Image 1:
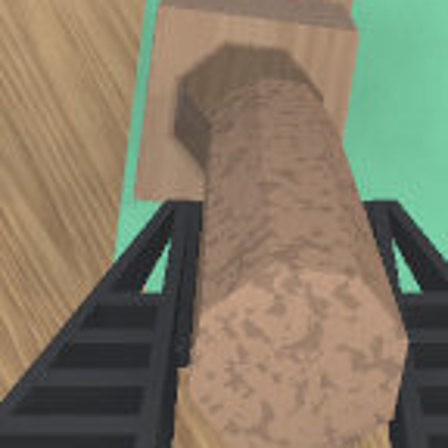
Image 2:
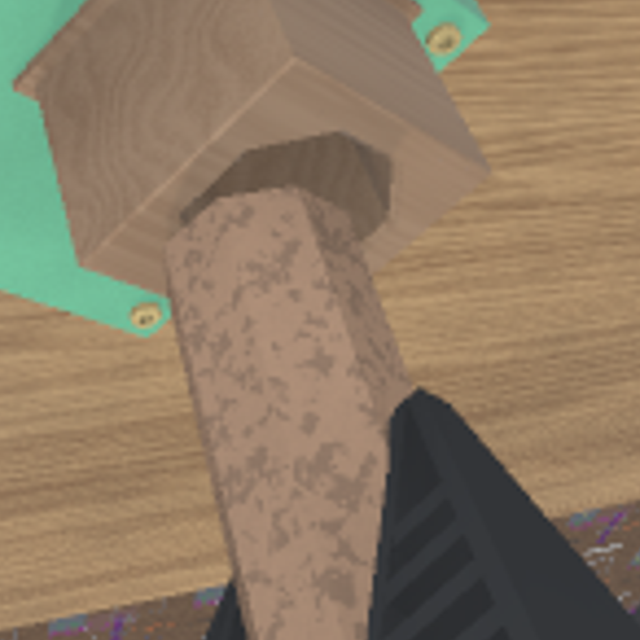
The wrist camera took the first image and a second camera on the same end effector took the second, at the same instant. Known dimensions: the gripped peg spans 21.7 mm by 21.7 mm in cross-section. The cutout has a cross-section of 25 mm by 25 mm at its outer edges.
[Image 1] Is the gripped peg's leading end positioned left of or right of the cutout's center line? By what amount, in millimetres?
right, 4.6 mm
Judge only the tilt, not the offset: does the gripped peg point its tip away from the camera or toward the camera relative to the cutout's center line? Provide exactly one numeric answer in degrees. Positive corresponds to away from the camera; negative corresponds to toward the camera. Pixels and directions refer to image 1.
-2
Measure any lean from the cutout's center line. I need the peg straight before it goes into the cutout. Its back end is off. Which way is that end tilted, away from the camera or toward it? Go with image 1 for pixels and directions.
Away from the camera.
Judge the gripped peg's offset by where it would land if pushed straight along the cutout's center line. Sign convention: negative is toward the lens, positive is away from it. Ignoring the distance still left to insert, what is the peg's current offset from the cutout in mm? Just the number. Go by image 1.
3.3
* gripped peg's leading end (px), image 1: (271, 138)
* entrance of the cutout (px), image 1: (245, 116)
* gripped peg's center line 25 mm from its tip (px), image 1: (278, 195)
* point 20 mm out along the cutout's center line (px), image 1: (244, 153)
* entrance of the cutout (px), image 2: (294, 219)
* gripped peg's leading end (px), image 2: (256, 254)
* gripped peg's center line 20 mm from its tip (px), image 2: (299, 394)
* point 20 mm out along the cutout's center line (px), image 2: (347, 353)
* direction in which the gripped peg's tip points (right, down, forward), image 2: [-0.27, -0.70, 0.66]
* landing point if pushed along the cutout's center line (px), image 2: (251, 239)
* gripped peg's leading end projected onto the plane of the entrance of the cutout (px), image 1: (271, 133)
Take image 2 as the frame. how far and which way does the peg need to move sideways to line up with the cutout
5.6 mm right
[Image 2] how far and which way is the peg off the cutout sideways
5.6 mm left
